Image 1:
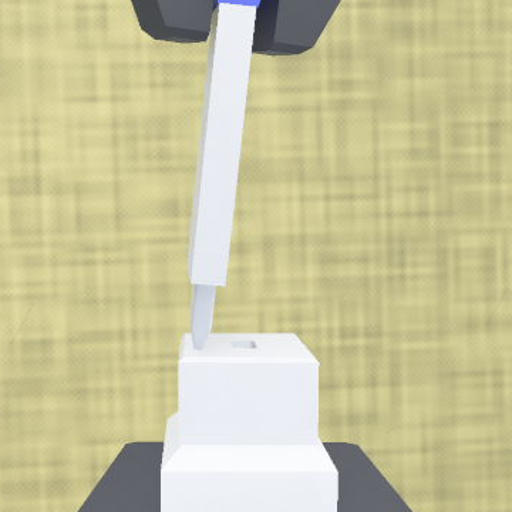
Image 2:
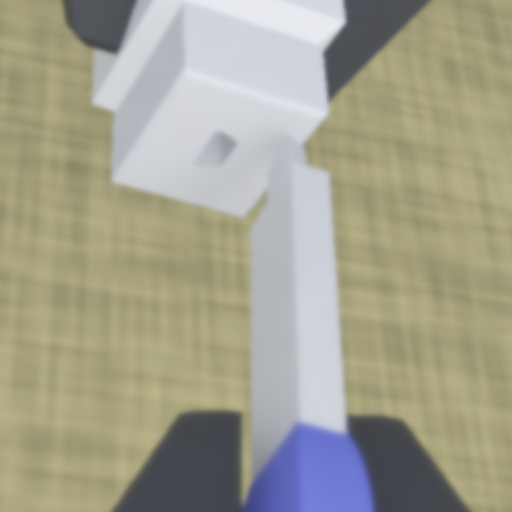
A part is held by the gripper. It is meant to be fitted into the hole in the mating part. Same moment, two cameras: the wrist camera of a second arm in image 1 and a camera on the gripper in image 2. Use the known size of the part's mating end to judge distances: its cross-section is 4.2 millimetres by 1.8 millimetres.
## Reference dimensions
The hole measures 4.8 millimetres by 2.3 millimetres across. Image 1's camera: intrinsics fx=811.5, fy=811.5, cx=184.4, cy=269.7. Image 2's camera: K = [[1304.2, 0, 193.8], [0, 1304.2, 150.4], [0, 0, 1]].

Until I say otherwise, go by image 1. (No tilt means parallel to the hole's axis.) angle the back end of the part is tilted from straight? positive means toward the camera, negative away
+7°
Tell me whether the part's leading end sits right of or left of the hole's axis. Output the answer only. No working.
Left
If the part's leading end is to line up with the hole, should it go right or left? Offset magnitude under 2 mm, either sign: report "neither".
Right
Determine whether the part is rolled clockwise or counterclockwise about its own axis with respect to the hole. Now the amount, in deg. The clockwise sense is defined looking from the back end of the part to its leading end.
Counterclockwise, 4°
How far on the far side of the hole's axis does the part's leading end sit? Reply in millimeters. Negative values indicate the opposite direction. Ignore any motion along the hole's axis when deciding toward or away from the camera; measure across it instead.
-4
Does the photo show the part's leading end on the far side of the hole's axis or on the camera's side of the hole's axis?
Camera's side
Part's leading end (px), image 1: [197, 347]
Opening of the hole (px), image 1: [243, 344]
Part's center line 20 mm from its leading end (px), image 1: [220, 126]
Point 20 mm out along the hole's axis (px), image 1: [244, 133]
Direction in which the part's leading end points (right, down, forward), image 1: [-0.10, 0.98, 0.19]
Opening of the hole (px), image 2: [216, 151]
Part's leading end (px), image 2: [286, 142]
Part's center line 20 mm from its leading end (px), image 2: [293, 338]
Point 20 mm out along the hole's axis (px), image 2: [222, 371]
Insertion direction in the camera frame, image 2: [-0.01, -0.77, 0.64]
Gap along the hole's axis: 0 mm
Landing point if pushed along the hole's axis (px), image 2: [286, 140]
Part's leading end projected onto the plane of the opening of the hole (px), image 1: [197, 350]
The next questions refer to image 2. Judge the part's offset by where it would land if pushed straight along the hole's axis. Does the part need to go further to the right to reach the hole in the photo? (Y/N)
N
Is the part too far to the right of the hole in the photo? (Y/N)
Y
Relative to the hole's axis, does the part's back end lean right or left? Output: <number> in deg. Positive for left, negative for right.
2
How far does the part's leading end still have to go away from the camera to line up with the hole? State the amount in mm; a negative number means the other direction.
1
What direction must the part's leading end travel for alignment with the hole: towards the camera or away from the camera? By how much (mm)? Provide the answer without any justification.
Away, 1 mm
